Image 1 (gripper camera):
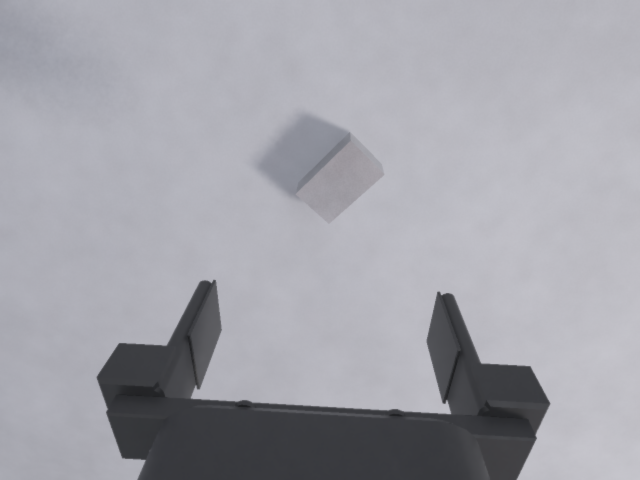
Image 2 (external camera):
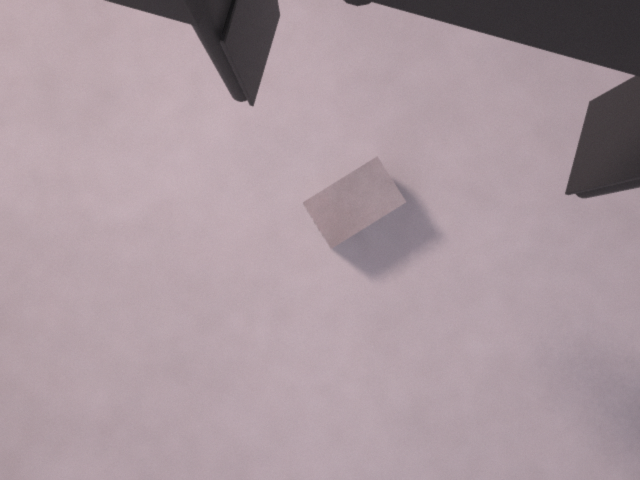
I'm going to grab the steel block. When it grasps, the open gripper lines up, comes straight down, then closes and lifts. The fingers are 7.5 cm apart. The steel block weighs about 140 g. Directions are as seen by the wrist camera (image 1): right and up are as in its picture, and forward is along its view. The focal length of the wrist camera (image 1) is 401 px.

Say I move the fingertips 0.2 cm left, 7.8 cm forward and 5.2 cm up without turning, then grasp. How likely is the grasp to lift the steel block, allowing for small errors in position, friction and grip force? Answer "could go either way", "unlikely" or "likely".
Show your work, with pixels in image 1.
Open fingertips: (252, 188) and (388, 194)
Their height above the table: 1.0 cm
Way in: clear.
The fingers overlap it by 0.7 cm from their tips.
Width at the pads: 3.5 cm
Once gripped, the pads press on it head-on.
Weight: about 140 g
Center of mass: (339, 178), 0.7 cm horizontally from the middle of where it's gripped
The pads can hold that.
Answer: likely
